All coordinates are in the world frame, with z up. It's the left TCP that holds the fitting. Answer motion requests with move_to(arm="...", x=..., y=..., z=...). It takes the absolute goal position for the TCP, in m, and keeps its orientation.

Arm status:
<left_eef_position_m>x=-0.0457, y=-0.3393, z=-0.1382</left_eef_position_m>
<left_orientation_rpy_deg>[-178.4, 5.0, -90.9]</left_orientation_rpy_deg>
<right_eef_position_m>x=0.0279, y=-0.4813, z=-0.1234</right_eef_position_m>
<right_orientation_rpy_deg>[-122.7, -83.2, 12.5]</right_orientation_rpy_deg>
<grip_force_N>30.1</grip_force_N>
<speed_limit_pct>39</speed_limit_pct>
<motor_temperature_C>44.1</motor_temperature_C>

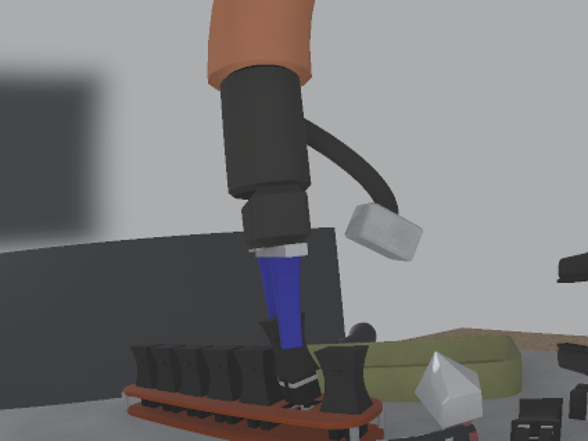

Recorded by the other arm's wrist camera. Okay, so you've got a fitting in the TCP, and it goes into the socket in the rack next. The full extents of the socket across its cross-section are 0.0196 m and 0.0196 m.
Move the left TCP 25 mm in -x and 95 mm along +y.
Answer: move_to(arm="left", x=-0.0707, y=-0.2443, z=-0.1382)
